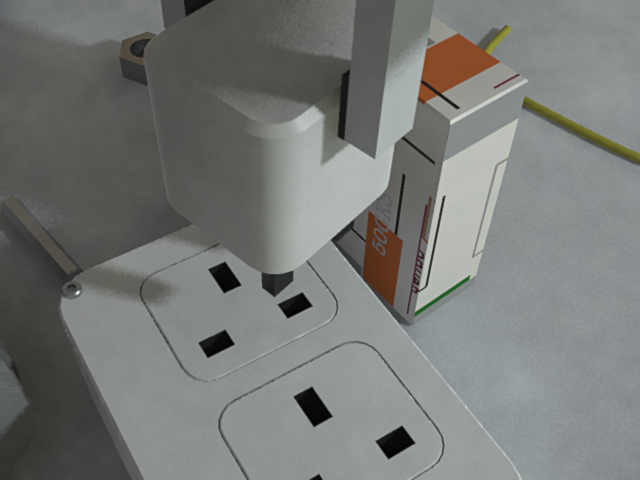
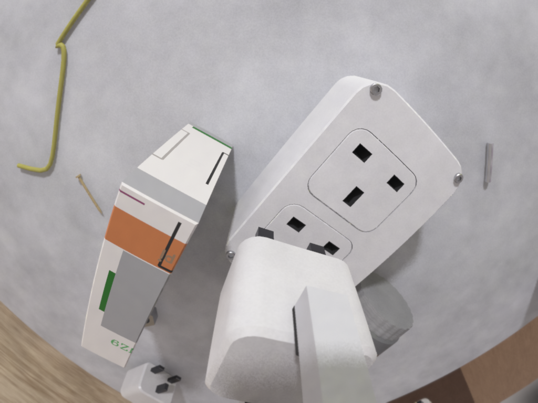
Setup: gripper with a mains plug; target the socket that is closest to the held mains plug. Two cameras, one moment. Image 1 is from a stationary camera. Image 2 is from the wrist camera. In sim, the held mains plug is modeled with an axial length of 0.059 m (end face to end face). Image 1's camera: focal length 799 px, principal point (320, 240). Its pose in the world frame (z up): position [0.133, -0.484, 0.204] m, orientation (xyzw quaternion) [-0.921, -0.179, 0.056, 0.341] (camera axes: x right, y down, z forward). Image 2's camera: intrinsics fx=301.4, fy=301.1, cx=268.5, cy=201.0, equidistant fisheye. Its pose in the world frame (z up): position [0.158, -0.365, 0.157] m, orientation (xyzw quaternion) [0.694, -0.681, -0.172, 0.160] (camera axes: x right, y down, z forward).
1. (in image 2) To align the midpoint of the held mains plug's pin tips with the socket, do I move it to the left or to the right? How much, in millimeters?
right, 8.9 mm

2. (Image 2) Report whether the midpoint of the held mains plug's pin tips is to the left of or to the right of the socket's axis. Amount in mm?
left, 8.9 mm

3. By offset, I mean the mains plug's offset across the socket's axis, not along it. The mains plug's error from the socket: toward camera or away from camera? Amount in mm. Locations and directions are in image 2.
Toward camera, 8.5 mm.

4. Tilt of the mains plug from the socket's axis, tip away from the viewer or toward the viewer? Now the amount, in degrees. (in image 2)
away, 1°

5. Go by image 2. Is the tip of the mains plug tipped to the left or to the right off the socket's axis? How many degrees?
left, 1°

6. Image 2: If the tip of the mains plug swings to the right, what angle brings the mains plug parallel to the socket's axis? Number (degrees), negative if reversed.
1

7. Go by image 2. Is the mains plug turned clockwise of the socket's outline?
No.

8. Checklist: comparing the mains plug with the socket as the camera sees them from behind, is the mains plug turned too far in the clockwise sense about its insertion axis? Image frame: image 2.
No
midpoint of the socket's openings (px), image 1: (238, 297)
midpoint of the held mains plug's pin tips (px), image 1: (279, 236)
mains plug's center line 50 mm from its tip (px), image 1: (279, 74)
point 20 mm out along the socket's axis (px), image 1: (233, 246)
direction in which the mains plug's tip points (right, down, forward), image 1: [-0.04, 0.63, 0.78]
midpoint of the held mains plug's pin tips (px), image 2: (281, 258)
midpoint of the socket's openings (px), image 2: (301, 249)
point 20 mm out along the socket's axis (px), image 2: (304, 277)
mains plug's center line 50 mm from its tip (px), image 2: (287, 357)
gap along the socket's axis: 16.3 mm
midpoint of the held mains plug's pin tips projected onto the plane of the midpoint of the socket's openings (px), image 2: (281, 236)
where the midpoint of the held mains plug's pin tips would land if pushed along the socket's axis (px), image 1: (281, 277)
